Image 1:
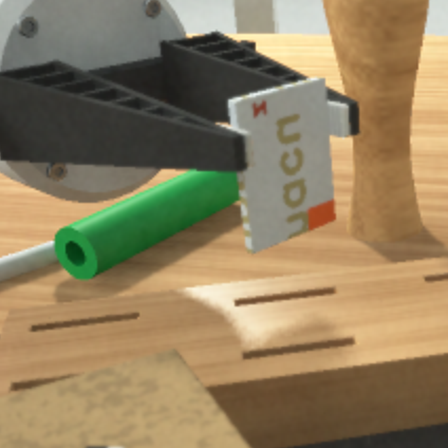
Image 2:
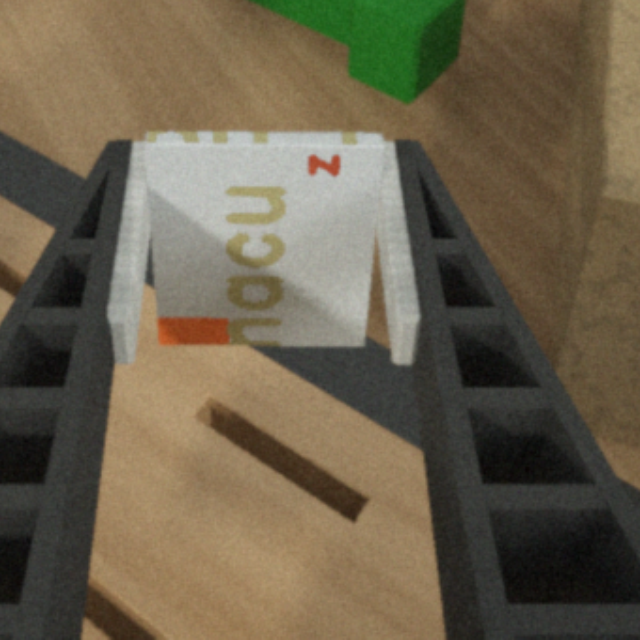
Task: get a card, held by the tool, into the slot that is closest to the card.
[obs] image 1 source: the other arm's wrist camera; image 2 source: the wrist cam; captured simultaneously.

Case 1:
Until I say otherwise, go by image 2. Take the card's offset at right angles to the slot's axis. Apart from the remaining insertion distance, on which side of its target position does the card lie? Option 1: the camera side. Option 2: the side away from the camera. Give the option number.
1

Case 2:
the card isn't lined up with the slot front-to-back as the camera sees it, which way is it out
forward, toward the camera

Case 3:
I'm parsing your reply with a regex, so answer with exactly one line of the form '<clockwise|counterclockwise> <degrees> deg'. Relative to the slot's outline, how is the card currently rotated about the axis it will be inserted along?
counterclockwise 34.9 deg

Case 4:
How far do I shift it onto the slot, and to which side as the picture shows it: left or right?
2 mm to the right

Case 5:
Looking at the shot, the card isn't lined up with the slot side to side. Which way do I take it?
Right

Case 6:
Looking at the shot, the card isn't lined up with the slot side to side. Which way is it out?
Left
